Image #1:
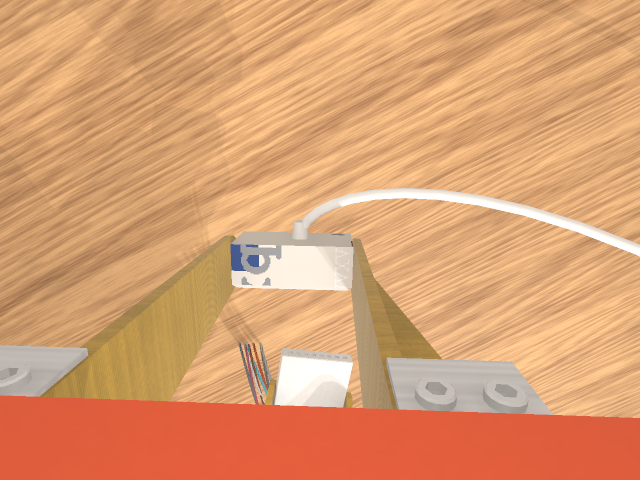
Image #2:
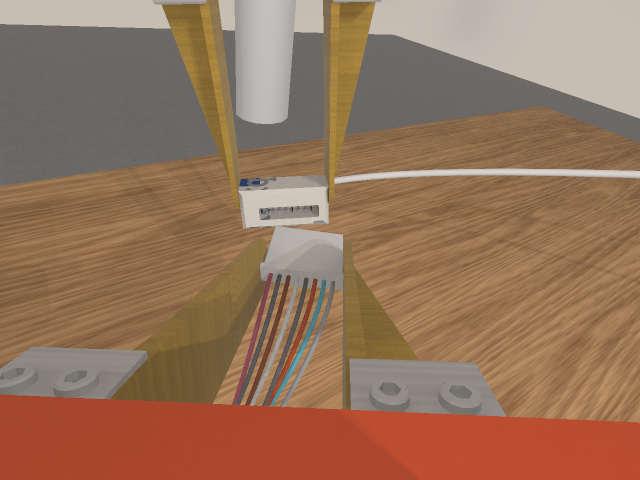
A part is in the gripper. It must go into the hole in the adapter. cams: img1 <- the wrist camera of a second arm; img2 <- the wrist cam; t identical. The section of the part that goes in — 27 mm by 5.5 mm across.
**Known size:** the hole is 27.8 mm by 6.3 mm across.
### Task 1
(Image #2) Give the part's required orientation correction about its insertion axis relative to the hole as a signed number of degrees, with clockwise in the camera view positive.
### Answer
-7°
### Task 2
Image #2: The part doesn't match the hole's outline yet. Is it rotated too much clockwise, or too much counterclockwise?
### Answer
It's rotated too much clockwise.
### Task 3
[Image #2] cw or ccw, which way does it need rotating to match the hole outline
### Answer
ccw
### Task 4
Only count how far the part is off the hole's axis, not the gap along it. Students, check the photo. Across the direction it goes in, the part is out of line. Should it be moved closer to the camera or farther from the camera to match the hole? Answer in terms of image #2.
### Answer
Farther
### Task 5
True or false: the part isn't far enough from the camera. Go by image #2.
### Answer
True
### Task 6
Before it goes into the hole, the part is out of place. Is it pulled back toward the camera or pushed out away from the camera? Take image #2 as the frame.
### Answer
Pulled back
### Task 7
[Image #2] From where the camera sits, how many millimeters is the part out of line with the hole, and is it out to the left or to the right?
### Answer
7.3 mm, to the right
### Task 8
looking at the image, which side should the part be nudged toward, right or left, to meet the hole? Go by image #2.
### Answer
left
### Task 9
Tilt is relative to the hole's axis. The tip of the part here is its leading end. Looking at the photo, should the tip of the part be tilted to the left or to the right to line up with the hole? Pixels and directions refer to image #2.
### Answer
To the left.
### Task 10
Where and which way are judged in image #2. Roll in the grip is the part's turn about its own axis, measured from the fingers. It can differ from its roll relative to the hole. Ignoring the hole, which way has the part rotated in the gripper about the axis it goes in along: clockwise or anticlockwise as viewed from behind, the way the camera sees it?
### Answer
clockwise
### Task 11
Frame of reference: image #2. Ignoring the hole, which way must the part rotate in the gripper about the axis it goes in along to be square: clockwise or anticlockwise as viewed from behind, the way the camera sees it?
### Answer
anticlockwise
